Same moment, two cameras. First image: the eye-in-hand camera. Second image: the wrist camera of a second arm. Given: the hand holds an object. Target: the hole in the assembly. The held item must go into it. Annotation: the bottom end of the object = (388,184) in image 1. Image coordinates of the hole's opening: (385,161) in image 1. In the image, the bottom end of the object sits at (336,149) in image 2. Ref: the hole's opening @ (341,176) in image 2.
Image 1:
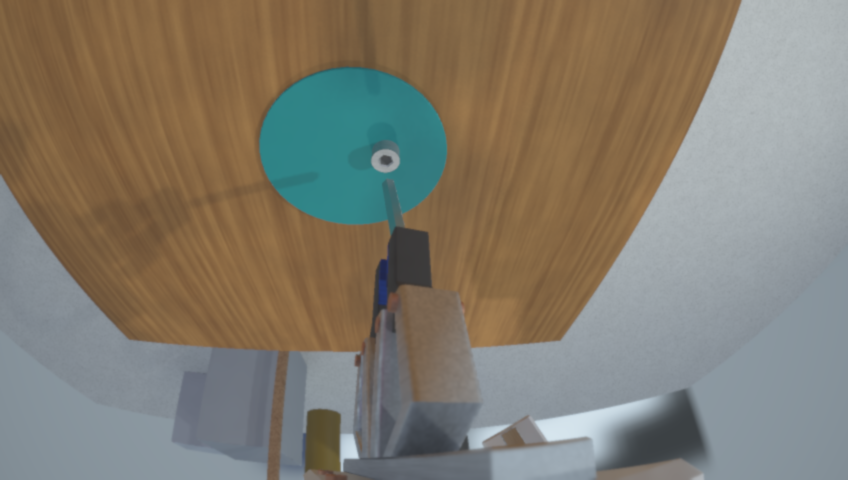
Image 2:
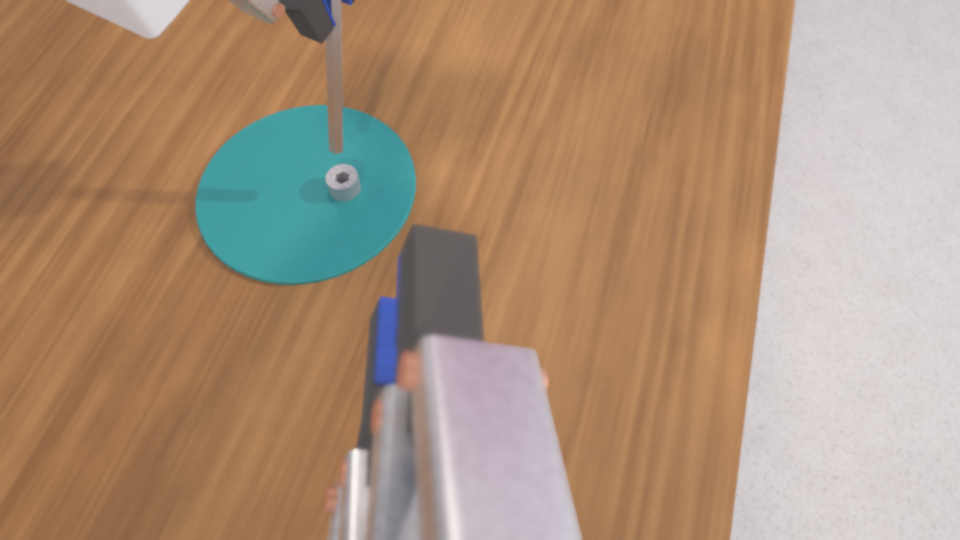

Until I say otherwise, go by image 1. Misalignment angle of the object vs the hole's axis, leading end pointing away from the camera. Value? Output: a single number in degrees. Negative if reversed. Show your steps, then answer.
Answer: Leading end at (388,184)
30 mm back along its center line: (394,213)
If it were straight, that would be at (388,228)
The difference has a component of 13.5 px closer to the camera
At about 1.71 px/mm, that's 13.5 / 1.71 = 7.9 mm
Its tail end leans asin(7.9 / 30) = 15° that way, so its leading end points farther from the camera
Answer: 15

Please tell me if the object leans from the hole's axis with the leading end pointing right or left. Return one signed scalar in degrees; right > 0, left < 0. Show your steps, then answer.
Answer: Leading end at (388,184)
30 mm back along its center line: (394,213)
If it were straight, that would be at (388,228)
The difference has a component of 5.7 px right
At about 2.4 px/mm, that's 5.7 / 2.4 = 2.4 mm
Its tail end leans asin(2.4 / 30) = 5° that way, so its leading end points left
Answer: -5

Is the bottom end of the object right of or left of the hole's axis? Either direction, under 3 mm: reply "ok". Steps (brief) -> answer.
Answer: Leading end at (388,184), hole at (385,161)
Gap along the axis ≈ 19.4 mm
Pushed straight in, it lands at (388,160)
Its miss has a component of 3.0 px right
Scale that way ≈ 1.93 px/mm
Offset = 3.0 / 1.93 = 1.6 mm
Answer: ok

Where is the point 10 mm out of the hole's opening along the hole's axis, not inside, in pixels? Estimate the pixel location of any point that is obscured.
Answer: (385,172)

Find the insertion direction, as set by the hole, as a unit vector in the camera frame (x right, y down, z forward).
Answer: [-0.08, -0.75, 0.66]

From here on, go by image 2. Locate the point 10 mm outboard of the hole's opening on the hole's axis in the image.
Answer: (337,163)

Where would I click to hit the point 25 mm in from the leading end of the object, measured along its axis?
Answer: (335,101)

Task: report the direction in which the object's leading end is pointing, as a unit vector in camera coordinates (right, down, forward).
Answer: [-0.12, 0.68, 0.72]

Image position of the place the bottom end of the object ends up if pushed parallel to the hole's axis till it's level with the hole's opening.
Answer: (344,177)
